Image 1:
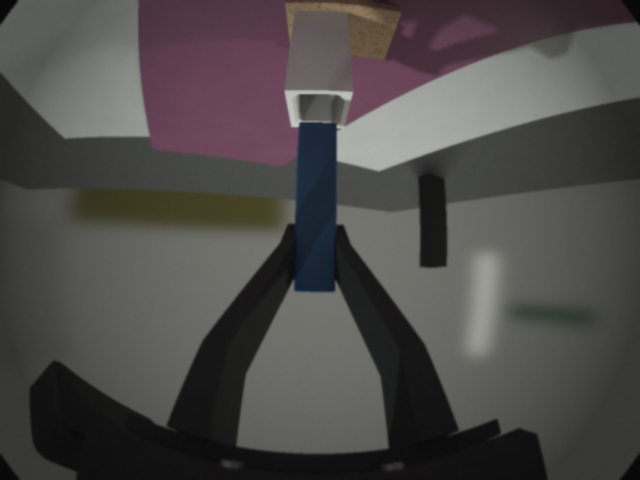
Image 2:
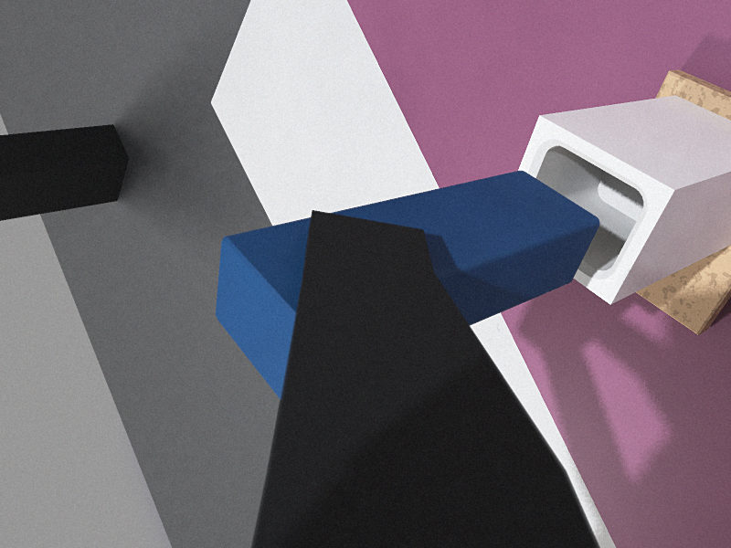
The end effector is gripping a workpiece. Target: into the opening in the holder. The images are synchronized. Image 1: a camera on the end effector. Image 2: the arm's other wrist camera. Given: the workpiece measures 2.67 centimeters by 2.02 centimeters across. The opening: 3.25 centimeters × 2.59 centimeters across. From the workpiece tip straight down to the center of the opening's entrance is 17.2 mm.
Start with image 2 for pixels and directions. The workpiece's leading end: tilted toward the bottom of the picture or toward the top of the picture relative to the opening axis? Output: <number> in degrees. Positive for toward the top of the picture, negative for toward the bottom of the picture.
-0.1
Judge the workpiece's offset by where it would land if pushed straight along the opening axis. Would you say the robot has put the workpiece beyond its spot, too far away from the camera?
No
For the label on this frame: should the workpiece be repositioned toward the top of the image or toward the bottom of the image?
Top
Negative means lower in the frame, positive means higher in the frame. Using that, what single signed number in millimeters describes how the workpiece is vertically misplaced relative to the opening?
-1.9 mm
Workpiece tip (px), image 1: (317, 132)
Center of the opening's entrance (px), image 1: (318, 111)
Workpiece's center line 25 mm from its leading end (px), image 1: (316, 173)
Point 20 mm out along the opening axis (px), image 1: (317, 139)
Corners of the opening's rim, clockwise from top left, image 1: (295, 95), (342, 96), (337, 124), (298, 123)
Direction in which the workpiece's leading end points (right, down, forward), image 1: [0.02, -1.00, 0.03]
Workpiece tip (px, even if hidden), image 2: (545, 225)
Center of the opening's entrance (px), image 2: (574, 209)
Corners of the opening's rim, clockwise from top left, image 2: (547, 141), (645, 198), (602, 278), (515, 218)
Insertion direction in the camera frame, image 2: [0.77, -0.24, 0.59]
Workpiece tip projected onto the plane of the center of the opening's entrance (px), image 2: (582, 213)
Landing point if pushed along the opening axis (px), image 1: (318, 108)
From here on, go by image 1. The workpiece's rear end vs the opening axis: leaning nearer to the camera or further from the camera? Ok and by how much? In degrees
0.2 degrees further
